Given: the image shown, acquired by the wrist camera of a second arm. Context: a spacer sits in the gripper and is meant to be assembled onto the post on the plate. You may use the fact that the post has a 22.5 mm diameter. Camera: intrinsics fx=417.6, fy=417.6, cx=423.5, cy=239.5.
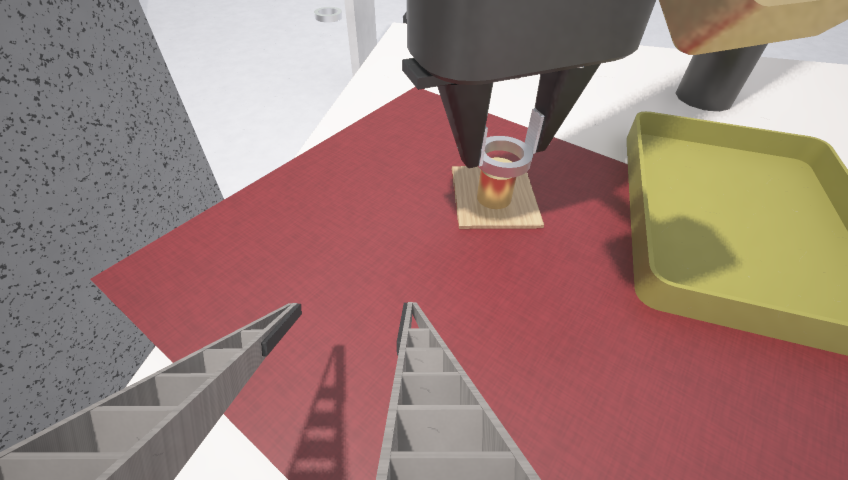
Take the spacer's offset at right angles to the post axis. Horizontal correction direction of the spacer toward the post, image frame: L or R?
L
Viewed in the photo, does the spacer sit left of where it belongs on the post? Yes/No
No
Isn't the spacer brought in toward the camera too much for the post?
Yes
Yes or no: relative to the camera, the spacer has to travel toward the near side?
No
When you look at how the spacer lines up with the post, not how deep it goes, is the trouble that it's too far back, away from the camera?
No
